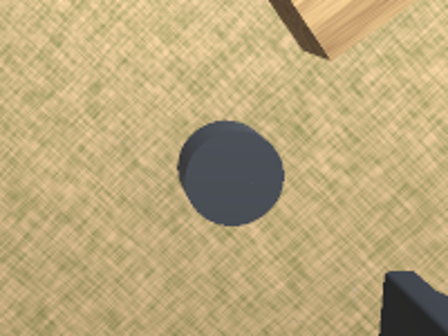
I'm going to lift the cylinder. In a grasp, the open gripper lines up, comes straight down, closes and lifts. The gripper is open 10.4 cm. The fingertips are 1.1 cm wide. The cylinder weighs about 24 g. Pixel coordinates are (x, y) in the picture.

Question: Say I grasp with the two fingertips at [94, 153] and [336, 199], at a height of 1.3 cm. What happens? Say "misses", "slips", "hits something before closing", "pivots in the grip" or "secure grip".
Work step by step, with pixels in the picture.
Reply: Way in: clear.
The fingers overlap it by 0.8 cm from their tips.
Width at the pads: 4.0 cm
Once gripped, the pads press on it head-on.
Weight: about 24 g
Center of mass: [229, 172], 0.2 cm horizontally from the middle of where it's gripped
The pads can hold that.
Answer: secure grip
